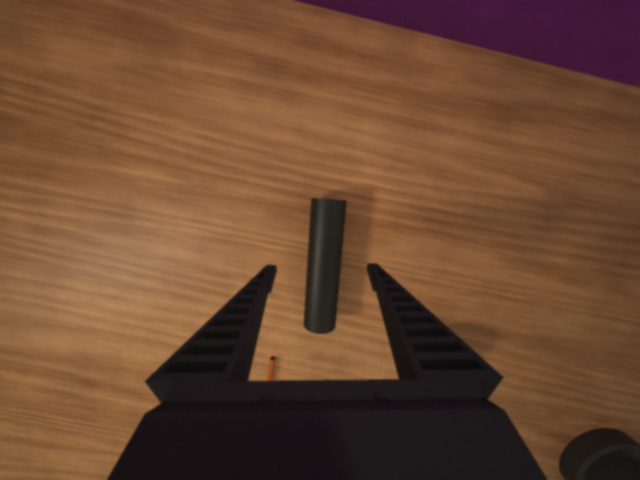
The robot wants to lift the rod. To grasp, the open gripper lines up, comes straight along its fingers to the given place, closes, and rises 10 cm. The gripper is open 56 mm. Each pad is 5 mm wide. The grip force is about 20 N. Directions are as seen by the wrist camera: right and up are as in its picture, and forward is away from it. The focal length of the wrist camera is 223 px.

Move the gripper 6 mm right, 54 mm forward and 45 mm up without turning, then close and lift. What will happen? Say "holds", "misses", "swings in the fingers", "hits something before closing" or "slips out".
holds

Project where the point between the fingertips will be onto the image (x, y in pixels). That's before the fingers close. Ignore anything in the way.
[328, 207]

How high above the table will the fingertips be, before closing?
20 mm

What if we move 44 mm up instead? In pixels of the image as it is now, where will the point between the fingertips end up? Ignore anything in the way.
[321, 197]

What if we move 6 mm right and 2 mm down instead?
[330, 270]

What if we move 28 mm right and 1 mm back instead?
[367, 266]

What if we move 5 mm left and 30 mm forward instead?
[314, 261]
